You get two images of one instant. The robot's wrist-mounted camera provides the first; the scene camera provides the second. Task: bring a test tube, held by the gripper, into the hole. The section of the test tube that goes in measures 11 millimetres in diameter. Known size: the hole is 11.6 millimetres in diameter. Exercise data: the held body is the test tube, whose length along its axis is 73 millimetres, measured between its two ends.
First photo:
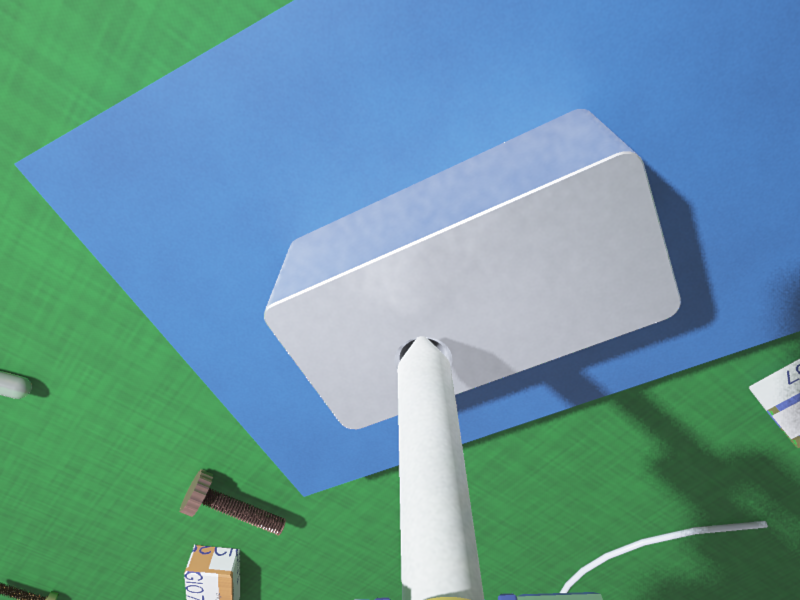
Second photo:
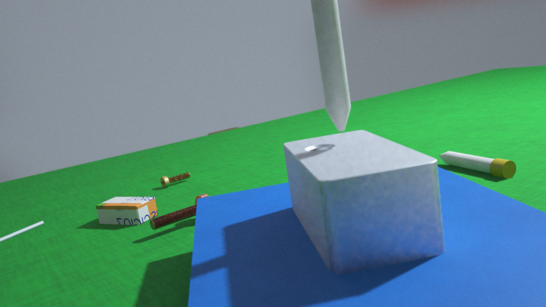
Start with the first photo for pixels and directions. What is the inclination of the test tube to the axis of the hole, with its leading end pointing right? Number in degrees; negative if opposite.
-1.5
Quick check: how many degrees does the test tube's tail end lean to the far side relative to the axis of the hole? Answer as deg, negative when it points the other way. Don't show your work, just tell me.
+0.4
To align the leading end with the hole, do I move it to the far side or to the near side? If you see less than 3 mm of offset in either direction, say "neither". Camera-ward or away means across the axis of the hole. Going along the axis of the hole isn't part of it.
far side
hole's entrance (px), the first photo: [423, 360]
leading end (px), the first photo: [421, 341]
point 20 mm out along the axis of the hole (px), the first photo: [425, 419]
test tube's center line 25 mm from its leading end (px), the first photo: [428, 422]
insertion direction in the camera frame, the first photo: [0.01, -0.53, 0.85]
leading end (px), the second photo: [341, 130]
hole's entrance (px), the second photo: [319, 147]
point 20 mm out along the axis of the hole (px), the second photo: [314, 104]
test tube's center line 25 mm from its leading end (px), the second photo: [333, 74]
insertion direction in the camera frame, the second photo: [0.15, 0.97, 0.19]
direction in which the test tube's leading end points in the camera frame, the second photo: [0.16, 0.96, 0.21]
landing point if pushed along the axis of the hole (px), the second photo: [343, 145]
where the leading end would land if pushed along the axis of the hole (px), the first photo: [421, 324]
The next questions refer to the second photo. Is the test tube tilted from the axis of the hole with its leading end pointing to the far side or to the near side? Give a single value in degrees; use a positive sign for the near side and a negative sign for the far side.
-1.4
